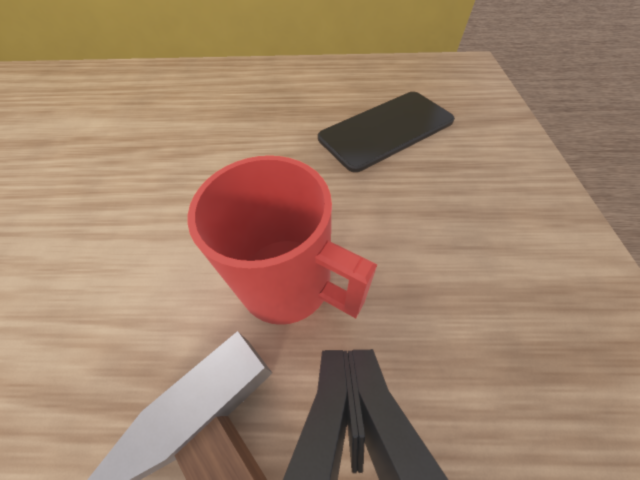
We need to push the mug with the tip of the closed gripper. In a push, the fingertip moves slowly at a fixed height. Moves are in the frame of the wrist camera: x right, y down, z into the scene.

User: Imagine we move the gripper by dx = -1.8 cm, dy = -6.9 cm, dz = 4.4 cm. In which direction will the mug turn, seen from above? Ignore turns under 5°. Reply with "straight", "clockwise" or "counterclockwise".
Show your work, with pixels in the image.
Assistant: The push goes from (347, 365) to (311, 225).
In the image, it goes mostly up.
The center of mass is at (284, 258). Projected to the push's height, it's at (281, 246).
The push's line passes right of the center of mass.
Pushing up, right of the center of mass, turns it counterclockwise.
Answer: counterclockwise

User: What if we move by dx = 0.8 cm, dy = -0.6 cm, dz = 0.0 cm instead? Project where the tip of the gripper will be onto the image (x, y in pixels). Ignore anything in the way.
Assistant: (365, 353)

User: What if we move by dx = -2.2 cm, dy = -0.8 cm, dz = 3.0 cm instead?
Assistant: (304, 328)
